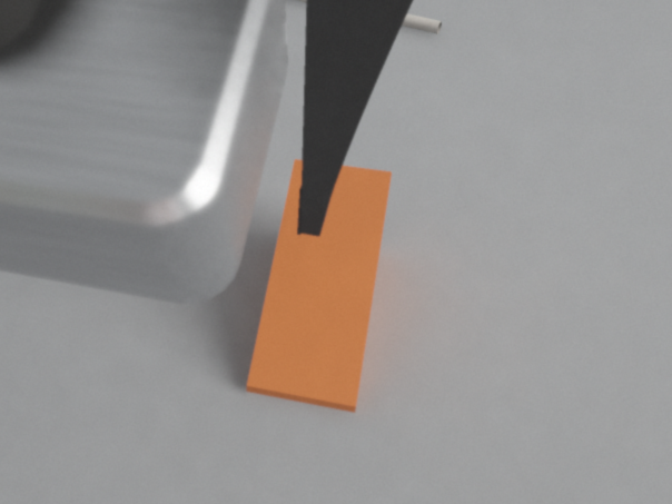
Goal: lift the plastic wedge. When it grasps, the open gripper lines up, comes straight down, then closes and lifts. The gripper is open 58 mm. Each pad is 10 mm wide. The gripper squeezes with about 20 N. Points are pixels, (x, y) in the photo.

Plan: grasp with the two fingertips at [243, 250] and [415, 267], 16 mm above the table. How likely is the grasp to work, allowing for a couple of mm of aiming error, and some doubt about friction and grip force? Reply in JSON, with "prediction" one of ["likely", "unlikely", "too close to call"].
{"prediction": "likely"}
